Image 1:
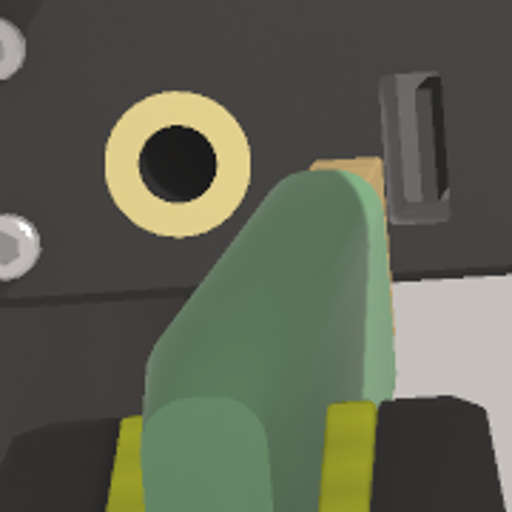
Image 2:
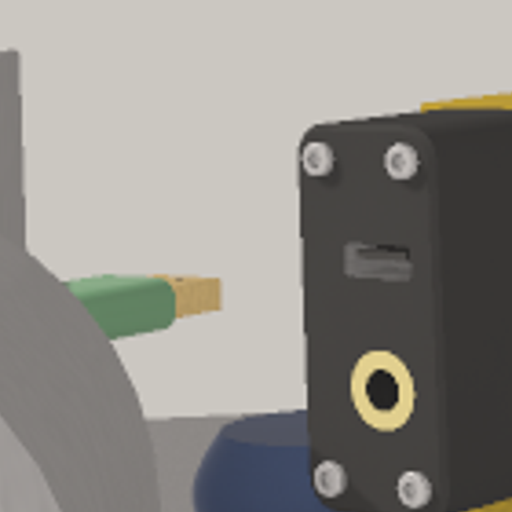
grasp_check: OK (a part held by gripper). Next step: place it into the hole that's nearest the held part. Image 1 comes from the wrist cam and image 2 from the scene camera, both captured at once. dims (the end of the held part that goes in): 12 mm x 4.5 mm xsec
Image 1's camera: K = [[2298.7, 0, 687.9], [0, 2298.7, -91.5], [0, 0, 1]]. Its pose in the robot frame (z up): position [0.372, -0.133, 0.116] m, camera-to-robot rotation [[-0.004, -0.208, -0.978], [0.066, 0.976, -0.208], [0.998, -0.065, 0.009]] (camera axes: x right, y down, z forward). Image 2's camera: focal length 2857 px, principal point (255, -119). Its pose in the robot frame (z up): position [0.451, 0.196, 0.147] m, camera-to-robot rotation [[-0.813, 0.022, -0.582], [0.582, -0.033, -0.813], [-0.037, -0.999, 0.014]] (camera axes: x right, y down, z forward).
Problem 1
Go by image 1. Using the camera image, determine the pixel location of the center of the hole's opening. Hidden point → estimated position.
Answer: (414, 148)

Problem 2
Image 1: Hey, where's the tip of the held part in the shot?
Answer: (354, 249)

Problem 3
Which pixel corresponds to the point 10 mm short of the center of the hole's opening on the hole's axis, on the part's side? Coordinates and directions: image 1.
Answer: (401, 165)

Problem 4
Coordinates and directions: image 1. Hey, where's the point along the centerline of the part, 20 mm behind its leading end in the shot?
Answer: (312, 332)

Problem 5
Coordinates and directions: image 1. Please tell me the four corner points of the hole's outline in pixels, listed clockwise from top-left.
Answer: (378, 75), (440, 71), (450, 221), (389, 225)

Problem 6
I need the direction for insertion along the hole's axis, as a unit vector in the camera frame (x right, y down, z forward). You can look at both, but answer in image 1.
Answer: [-0.01, -0.03, 1.00]

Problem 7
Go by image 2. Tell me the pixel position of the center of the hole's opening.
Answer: (377, 261)

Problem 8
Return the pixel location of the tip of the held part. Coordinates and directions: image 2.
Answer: (189, 291)

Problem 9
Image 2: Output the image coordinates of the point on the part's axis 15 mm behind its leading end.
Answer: (121, 304)

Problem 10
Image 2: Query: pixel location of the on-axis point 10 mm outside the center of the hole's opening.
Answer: (337, 269)

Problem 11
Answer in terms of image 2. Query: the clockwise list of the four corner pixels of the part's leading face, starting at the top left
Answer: (156, 274), (221, 278), (222, 309), (157, 305)

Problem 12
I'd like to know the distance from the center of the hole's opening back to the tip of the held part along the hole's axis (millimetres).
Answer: 44.4

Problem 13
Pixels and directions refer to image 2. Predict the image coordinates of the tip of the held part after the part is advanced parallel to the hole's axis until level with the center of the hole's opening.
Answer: (379, 256)

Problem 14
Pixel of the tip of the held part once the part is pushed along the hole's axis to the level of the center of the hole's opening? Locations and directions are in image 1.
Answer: (424, 153)

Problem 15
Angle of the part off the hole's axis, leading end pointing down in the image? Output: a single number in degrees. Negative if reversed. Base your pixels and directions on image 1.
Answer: -3

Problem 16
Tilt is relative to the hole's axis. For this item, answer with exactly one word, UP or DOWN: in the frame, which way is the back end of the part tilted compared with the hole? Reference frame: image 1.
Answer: DOWN

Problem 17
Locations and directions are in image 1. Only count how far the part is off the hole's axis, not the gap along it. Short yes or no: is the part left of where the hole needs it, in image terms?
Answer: No

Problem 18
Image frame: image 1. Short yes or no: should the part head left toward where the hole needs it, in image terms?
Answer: Yes

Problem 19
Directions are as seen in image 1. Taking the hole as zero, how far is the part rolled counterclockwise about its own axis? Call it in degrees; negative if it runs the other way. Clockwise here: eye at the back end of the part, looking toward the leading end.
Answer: 0

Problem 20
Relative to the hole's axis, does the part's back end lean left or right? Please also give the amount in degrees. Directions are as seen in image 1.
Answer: 1° right

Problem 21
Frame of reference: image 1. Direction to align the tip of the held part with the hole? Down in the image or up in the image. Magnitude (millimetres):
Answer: 0.4 mm up

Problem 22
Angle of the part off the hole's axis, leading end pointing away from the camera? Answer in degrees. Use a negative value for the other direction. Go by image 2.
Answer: 3

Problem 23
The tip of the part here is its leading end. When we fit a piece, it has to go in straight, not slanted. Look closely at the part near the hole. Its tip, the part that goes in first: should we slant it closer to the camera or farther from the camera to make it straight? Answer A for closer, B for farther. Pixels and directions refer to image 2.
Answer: A
